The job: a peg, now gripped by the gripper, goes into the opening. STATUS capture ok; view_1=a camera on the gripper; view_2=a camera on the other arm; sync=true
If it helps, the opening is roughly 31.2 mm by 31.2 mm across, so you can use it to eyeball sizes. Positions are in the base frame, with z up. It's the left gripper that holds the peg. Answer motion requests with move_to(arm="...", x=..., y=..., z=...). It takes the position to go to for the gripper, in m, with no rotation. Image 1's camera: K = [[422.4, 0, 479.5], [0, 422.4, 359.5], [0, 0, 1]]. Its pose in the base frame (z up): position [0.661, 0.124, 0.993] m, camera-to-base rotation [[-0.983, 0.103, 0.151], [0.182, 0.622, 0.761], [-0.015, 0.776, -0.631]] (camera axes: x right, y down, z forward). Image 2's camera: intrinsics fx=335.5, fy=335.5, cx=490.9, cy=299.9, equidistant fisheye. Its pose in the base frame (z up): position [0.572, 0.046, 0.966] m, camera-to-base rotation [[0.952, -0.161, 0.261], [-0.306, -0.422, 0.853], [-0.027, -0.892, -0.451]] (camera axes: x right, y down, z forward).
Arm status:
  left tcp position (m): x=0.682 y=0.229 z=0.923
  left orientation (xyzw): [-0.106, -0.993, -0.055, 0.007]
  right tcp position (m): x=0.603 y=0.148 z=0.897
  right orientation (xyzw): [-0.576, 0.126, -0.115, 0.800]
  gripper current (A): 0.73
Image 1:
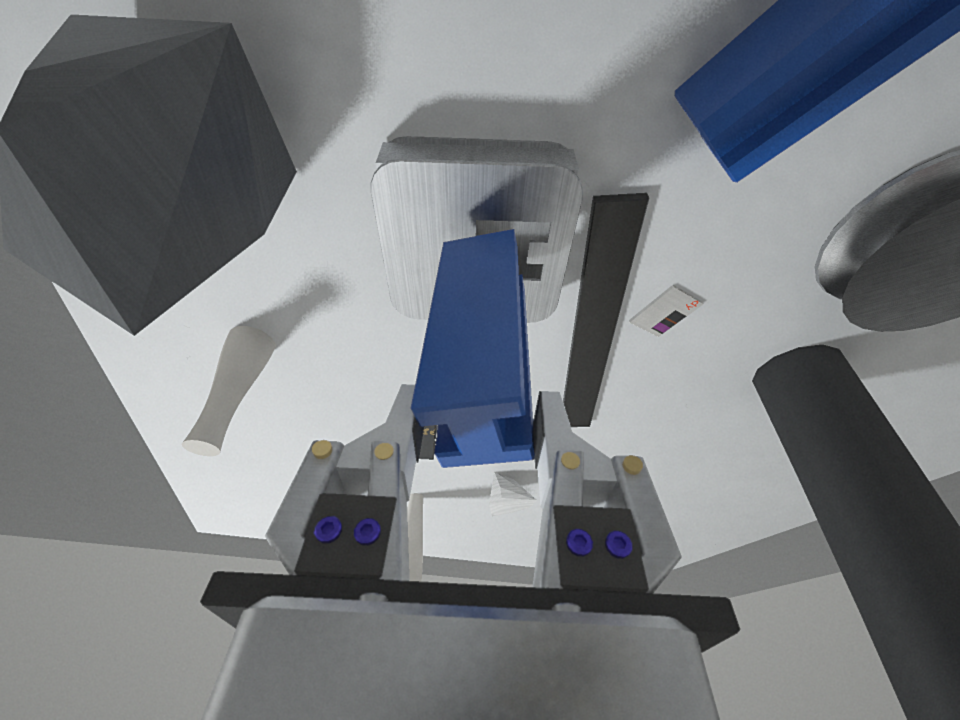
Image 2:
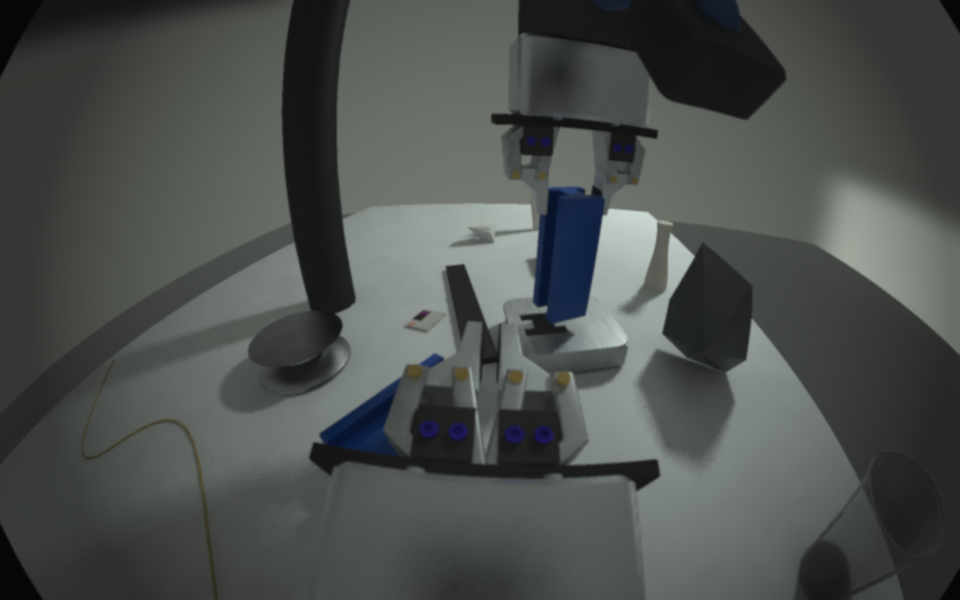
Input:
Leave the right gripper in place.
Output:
move_to(arm="right", x=0.603, y=0.148, z=0.897)
